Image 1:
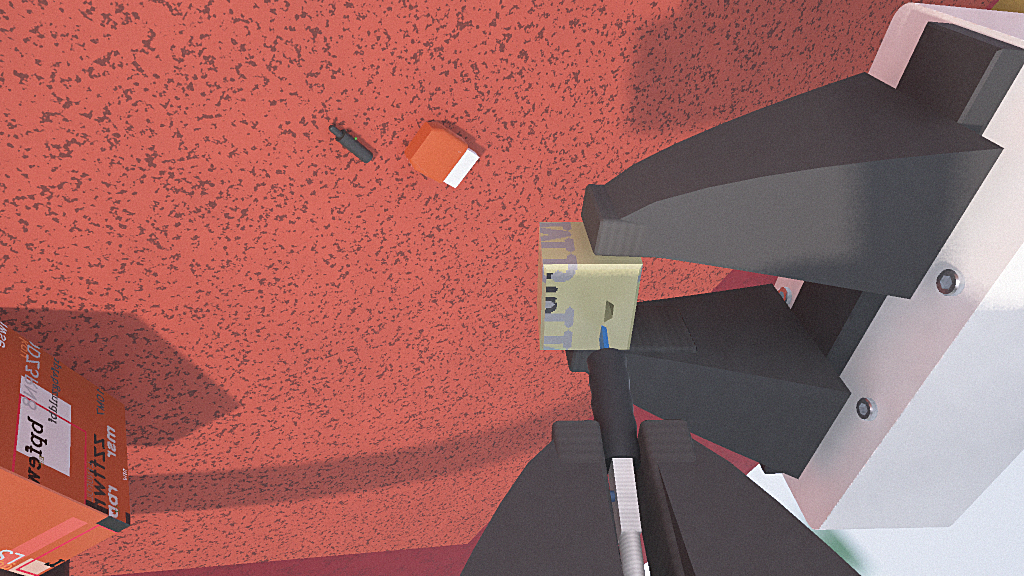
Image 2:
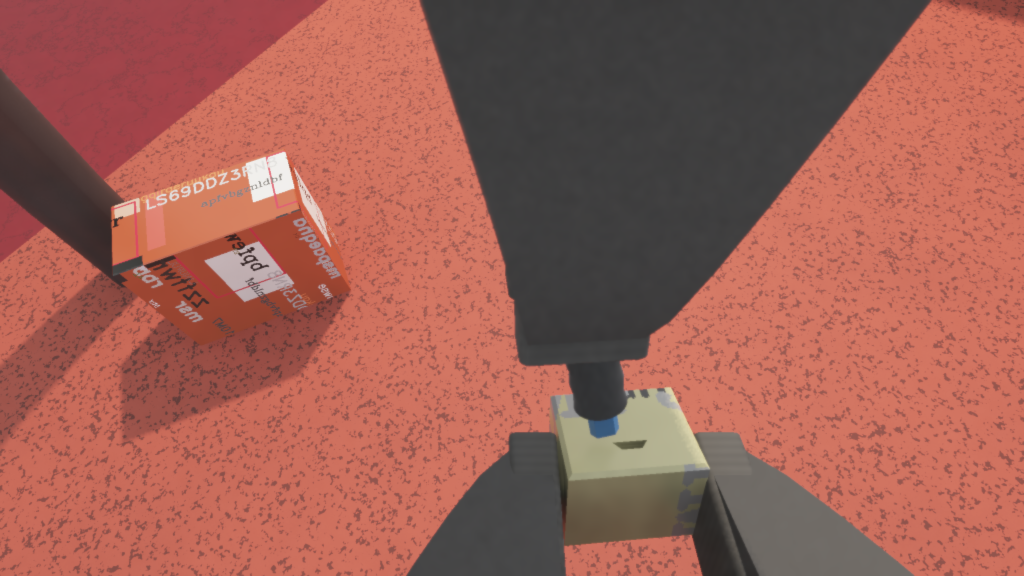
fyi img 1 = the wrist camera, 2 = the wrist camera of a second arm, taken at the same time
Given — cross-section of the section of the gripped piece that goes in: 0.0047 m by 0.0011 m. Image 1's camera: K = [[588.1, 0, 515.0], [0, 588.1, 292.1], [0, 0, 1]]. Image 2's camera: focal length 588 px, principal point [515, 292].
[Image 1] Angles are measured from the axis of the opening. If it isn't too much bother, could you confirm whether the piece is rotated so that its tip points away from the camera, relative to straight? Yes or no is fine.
No
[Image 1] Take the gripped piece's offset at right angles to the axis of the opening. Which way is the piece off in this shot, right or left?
It's off to the left.
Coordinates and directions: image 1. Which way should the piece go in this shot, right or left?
It should go right.
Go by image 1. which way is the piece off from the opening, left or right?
left
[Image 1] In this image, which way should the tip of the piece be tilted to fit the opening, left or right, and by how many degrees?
Left, 3 degrees
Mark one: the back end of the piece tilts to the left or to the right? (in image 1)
left
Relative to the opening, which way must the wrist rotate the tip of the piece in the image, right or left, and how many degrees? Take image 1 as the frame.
Left, 3 degrees
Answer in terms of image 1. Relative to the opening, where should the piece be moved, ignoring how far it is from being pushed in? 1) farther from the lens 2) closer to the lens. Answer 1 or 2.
2
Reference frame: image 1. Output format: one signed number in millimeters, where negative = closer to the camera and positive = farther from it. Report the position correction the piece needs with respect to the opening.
-3.6
